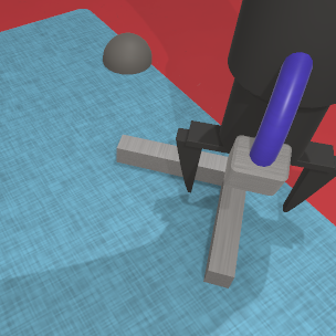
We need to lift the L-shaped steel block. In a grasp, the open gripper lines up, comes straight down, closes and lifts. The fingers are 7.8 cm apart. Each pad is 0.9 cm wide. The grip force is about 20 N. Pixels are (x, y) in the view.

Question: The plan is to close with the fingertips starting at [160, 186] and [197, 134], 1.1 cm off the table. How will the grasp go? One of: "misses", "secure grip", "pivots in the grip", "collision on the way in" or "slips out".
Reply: pivots in the grip
